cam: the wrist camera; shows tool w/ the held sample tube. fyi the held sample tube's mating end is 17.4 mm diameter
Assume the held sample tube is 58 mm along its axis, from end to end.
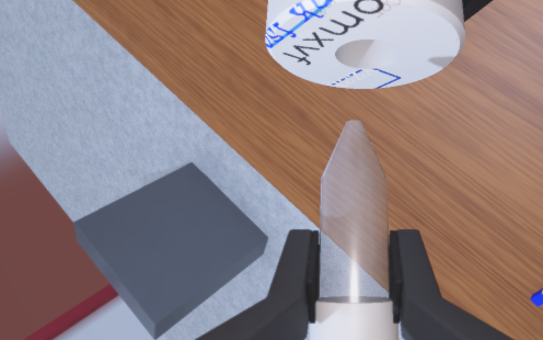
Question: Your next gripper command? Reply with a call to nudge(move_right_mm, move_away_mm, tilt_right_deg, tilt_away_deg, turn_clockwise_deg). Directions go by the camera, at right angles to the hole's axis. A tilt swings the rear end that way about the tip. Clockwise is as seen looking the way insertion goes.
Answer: nudge(4.0, 5.4, 0, 0, 0)
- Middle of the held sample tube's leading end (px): (354, 122)
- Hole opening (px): (367, 55)
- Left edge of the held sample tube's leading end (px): (346, 122)
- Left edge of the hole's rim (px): (335, 55)
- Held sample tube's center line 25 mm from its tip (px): (354, 215)
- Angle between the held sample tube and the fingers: 45 degrees
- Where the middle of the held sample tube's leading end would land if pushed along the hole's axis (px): (354, 46)
